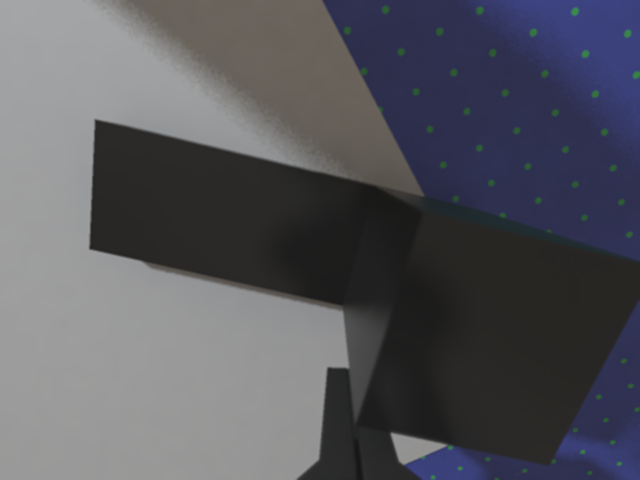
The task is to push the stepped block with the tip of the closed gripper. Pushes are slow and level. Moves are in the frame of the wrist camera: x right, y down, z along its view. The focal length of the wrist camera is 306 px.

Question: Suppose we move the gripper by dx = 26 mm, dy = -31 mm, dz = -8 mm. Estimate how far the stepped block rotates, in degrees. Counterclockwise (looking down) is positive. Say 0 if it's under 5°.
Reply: 21
